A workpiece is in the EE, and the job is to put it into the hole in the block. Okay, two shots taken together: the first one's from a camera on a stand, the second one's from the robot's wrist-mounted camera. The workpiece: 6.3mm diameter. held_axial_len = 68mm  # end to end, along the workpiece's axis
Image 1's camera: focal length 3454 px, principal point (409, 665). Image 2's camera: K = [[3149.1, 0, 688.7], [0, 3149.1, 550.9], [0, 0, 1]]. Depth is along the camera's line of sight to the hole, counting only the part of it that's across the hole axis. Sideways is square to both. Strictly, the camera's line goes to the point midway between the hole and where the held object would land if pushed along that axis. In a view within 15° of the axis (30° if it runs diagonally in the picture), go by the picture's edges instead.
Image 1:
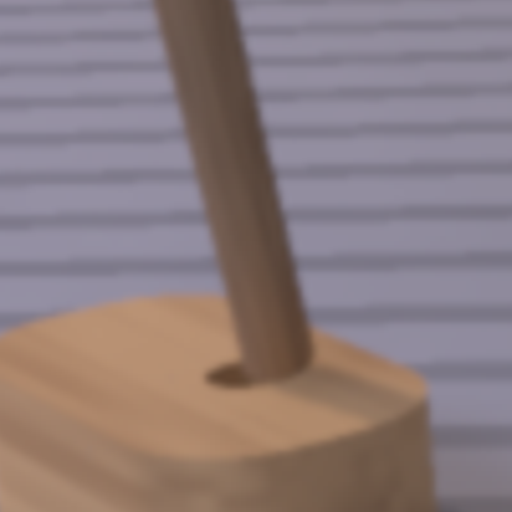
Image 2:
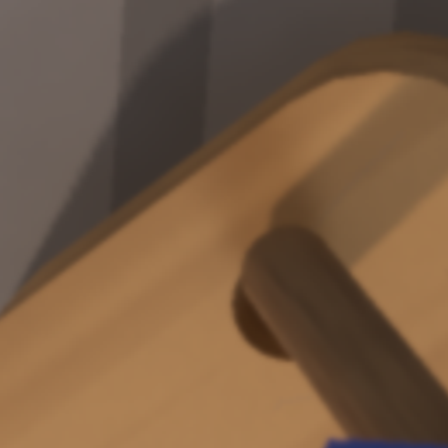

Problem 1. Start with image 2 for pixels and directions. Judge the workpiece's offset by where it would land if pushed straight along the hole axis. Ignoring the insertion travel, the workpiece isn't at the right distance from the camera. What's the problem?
It's too close to the camera.
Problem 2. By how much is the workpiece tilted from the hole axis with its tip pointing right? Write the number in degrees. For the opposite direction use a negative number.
-19
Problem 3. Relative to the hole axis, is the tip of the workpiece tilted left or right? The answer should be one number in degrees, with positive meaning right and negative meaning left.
-19
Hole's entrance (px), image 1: (248, 373)
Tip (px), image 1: (279, 360)
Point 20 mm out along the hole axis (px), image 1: (225, 143)
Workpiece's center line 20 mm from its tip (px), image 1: (232, 164)
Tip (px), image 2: (286, 269)
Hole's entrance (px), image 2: (288, 306)
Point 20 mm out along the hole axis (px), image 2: (248, 386)
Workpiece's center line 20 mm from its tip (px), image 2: (358, 363)
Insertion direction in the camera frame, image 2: [0.00, -0.32, 0.95]
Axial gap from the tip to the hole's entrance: 1 mm
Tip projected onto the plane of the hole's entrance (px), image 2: (288, 266)
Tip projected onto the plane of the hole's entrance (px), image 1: (280, 372)
